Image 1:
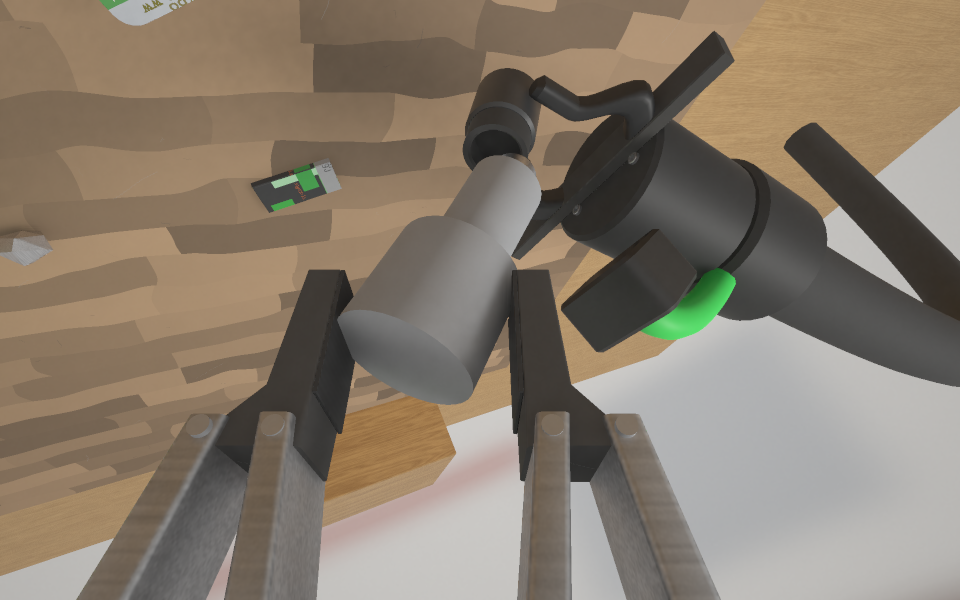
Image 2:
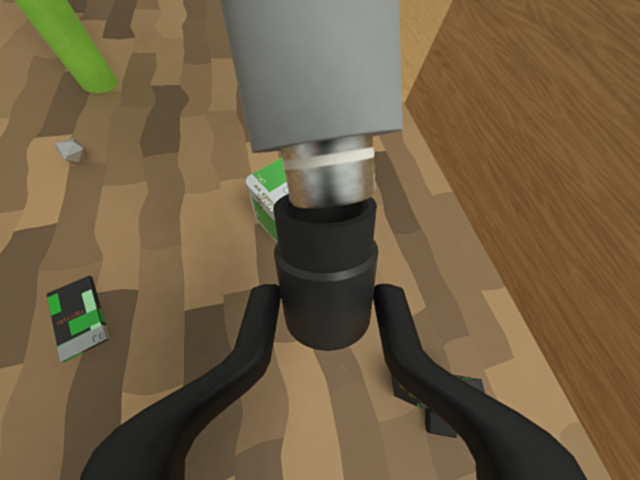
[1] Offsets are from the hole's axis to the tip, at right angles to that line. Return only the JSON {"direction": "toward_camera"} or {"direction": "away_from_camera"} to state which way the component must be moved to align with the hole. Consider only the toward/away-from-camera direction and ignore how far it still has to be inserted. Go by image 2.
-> {"direction": "away_from_camera"}
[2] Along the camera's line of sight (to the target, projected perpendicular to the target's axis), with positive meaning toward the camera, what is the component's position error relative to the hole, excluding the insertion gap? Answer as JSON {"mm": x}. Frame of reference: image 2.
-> {"mm": 8.7}
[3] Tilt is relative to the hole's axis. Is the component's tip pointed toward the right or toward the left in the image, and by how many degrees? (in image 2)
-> Toward the right, 6°
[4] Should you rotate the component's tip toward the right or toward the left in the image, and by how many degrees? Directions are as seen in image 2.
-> Toward the left, 6°
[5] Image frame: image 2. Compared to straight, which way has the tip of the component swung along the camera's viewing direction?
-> Toward the camera
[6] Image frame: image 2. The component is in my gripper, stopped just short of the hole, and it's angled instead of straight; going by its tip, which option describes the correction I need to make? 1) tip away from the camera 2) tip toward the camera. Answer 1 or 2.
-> 1
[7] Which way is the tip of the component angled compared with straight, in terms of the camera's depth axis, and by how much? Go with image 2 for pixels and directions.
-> Toward the camera, 11°
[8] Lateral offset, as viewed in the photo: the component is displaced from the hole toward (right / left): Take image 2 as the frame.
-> Right
